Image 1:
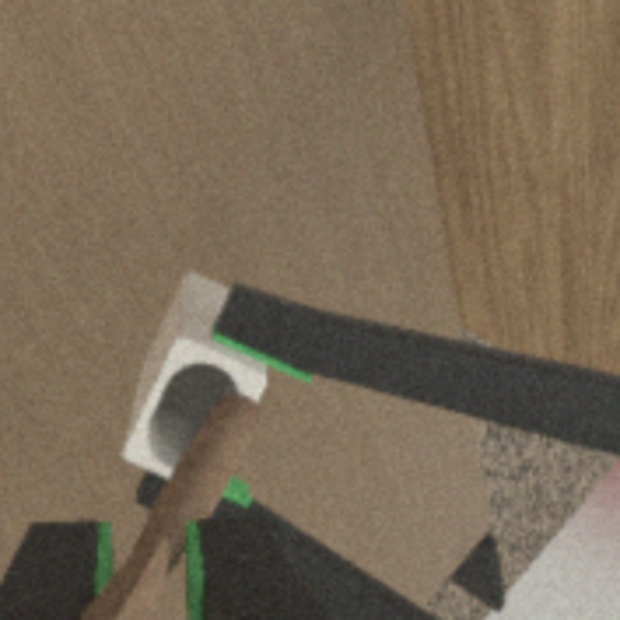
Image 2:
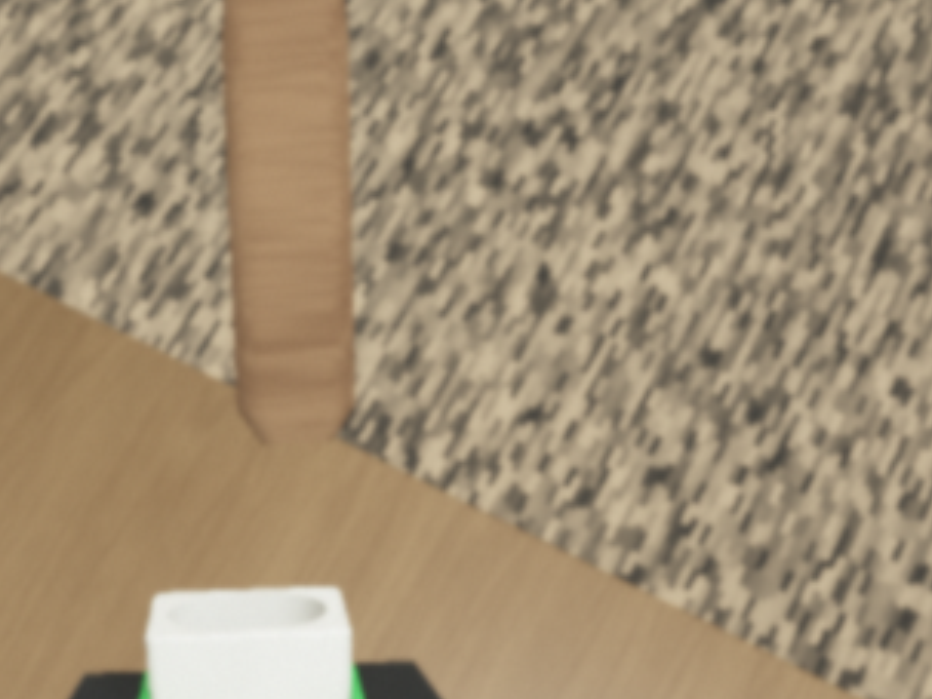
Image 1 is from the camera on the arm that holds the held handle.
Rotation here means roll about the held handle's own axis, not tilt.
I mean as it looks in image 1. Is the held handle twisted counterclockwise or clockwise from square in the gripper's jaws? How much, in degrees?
30 degrees clockwise
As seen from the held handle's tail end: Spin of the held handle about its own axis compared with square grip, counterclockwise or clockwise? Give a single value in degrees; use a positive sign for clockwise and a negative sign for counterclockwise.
+30
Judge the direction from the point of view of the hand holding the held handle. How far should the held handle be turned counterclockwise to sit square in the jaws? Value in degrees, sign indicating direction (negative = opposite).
+30
